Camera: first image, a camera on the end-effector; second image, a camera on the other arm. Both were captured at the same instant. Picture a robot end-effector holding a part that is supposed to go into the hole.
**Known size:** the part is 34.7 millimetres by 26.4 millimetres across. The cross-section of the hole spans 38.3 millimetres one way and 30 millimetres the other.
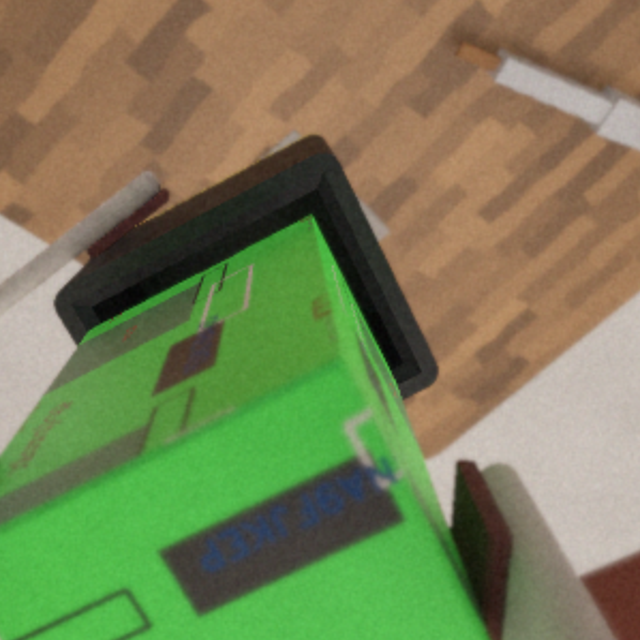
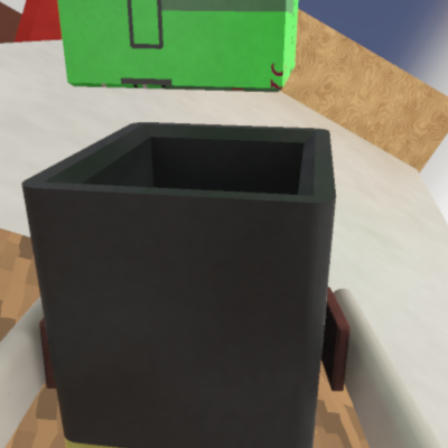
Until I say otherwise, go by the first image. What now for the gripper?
It's lined up and straight, so slide it straight in.
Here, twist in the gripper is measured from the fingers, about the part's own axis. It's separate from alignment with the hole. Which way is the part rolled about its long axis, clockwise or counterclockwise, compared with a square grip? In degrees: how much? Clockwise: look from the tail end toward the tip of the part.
counterclockwise, 29°
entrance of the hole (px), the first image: (249, 338)
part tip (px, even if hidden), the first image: (244, 355)
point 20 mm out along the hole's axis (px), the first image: (245, 377)
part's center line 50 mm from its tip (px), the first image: (226, 498)
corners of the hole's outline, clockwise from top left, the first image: (89, 309), (317, 190), (405, 367), (187, 474)
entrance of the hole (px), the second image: (207, 151)
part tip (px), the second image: (201, 76)
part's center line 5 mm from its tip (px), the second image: (200, 40)
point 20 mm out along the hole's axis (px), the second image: (205, 10)
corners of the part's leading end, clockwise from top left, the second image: (73, 86), (151, 66), (291, 69), (278, 92)
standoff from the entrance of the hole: 11.1 mm
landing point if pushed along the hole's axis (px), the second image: (202, 150)
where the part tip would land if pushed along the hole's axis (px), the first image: (246, 335)
